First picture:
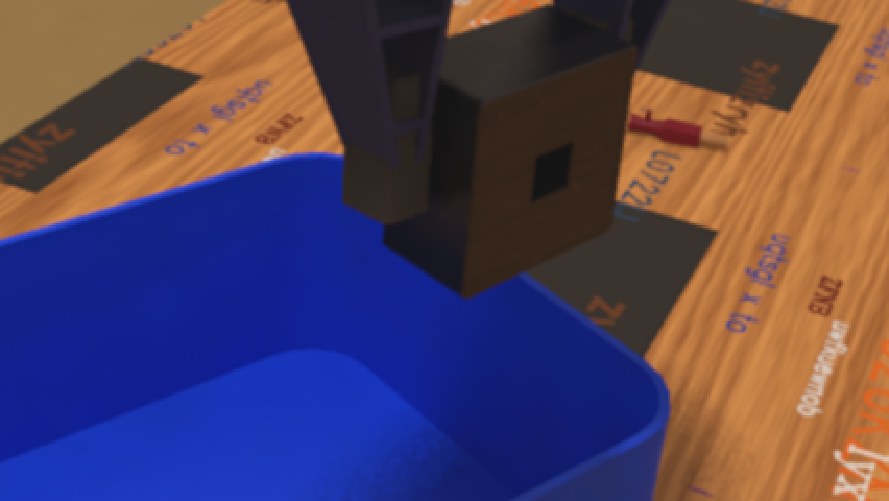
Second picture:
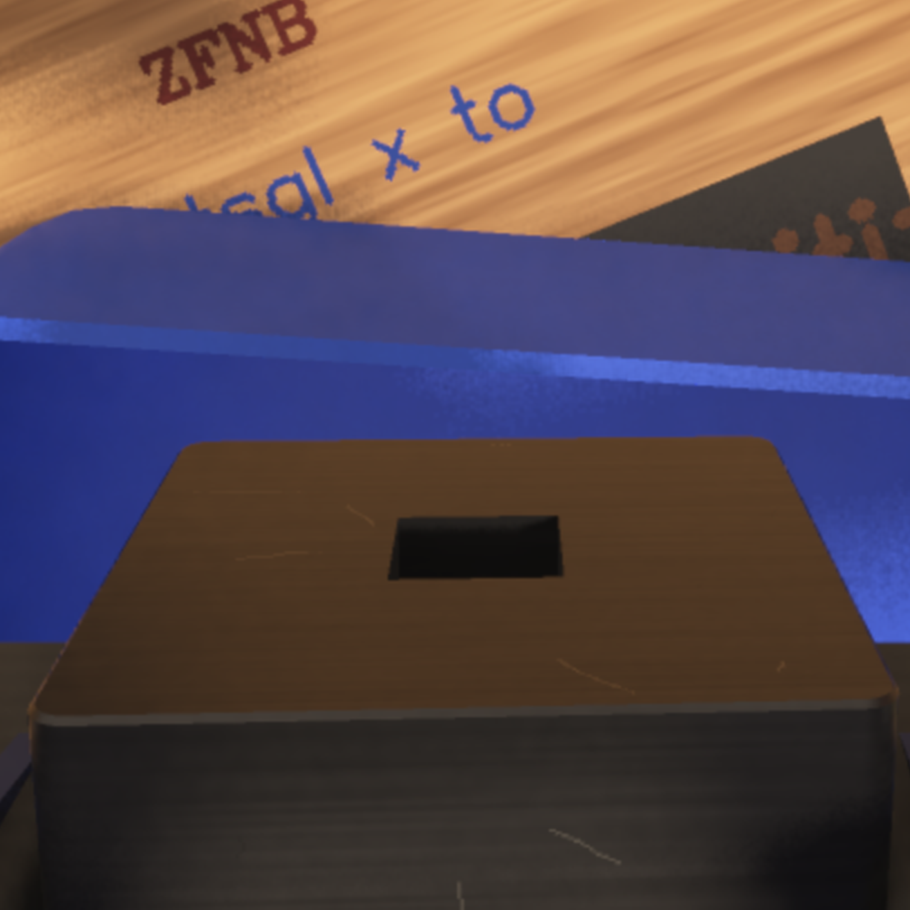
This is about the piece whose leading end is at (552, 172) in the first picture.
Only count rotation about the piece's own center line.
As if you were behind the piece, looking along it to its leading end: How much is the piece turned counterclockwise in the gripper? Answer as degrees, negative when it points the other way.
-4
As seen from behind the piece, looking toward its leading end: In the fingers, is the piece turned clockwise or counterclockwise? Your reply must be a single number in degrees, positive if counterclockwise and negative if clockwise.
-4
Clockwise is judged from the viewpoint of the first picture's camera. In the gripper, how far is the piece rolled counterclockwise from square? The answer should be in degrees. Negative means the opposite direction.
4
